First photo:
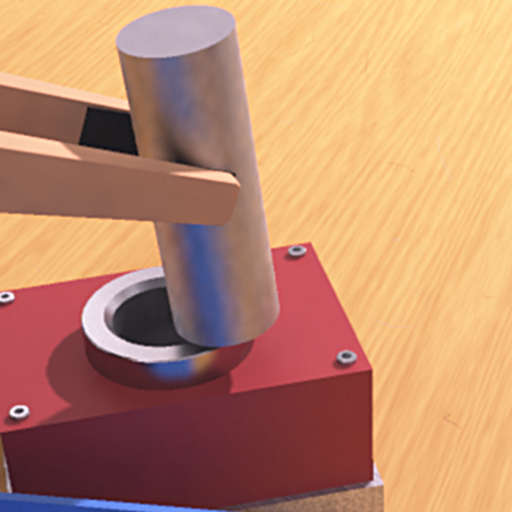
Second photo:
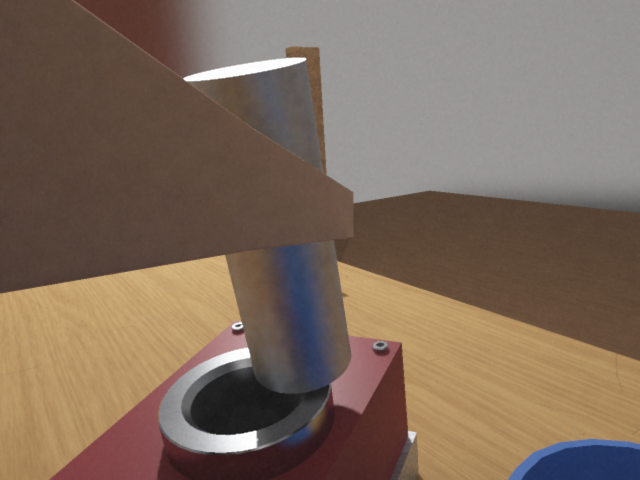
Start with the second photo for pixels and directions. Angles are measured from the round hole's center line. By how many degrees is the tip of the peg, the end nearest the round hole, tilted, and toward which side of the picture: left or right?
2.8° to the right
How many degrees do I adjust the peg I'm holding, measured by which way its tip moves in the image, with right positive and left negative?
-2.8°
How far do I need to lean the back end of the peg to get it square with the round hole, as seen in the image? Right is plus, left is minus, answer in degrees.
2.8°
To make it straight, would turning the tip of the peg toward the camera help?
Yes
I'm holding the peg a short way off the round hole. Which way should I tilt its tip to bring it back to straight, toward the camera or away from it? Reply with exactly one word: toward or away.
toward
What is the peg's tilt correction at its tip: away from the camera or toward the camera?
The tip needs 4.0° toward the camera.
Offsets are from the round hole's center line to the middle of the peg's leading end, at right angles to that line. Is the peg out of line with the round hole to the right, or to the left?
right
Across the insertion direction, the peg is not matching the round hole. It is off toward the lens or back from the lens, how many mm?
Back from the lens, 5.9 mm.
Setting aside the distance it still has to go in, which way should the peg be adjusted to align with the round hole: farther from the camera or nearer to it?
Nearer
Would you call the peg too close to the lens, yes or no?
No
